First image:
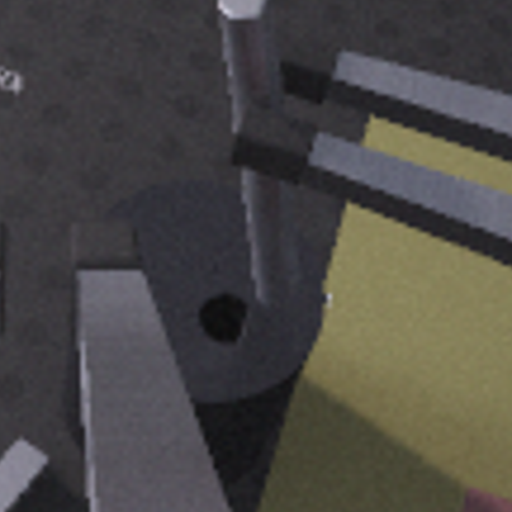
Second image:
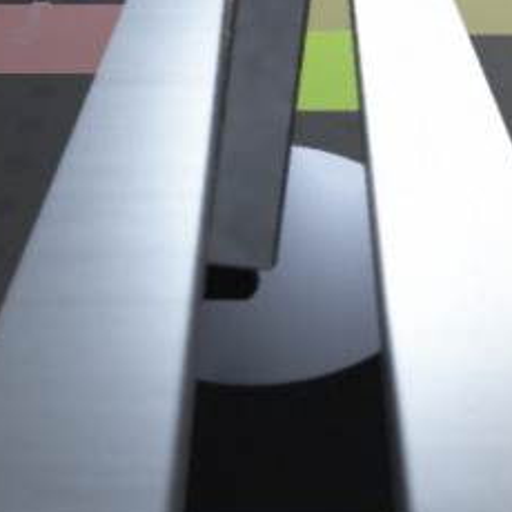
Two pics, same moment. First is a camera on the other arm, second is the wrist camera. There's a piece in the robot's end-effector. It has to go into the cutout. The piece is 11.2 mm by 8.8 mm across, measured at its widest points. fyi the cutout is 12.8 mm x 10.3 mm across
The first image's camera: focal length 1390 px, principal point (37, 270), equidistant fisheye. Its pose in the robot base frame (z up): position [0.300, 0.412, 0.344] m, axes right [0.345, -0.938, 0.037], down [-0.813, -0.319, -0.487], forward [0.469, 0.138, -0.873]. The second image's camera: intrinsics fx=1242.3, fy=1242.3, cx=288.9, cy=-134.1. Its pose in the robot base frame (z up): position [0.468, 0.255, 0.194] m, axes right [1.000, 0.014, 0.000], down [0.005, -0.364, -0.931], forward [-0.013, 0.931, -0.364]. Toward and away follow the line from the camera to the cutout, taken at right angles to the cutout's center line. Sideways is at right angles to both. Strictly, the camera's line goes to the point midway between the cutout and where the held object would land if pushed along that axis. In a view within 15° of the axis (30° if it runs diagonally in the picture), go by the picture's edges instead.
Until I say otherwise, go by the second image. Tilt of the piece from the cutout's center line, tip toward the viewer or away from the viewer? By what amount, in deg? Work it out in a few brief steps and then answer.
If it were straight, the piece would be seen about 51° from end-on
It's seen about 68° from end-on
Its back end leans 68 - 51 = 17° away from the viewer, so its tip points toward the viewer
Final answer: Toward, 17°
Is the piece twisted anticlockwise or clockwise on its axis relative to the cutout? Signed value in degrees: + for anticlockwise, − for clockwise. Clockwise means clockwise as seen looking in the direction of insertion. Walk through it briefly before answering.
Across its tip, its midline runs from (204, 256) to (273, 264)
Matched to the cutout, that would run from (204, 256) to (273, 264)
So it's rolled about 0°
Final answer: 0
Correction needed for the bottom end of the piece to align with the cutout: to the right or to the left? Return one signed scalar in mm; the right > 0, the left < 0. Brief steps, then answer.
Tip at (238, 260), cutout at (216, 280)
Gap along the axis ≈ 11.6 mm
Pushed straight in, it lands at (239, 324)
Its miss has a component of 22.9 px to the right
Scale that way ≈ 6.59 px/mm
Offset = 22.9 / 6.59 = 3.5 mm
Final answer: -3.5
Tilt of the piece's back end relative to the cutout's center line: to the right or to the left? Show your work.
Tip at (238, 260)
30 mm back along its center line: (264, 58)
If it were straight, that would be at (235, 80)
The difference has a component of 30.6 px to the right
At about 7.16 px/mm, that's 30.6 / 7.16 = 4.3 mm
Its back end leans asin(4.3 / 30) = 8° that way, so its tip points to the left
Final answer: Right
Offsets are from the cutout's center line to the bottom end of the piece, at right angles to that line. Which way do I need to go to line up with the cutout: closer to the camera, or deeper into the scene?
Deeper into the scene.
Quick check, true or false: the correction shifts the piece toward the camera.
False
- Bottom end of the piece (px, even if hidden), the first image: (281, 292)
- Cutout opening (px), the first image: (228, 318)
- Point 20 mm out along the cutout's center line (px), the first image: (242, 275)
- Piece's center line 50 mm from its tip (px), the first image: (264, 129)
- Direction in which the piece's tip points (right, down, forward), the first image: [0.20, 0.65, 0.73]
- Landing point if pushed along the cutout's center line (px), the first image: (272, 316)
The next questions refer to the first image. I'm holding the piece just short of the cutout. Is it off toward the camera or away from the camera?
It's off away from the camera.
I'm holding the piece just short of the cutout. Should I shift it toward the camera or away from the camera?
I should shift it toward the camera.
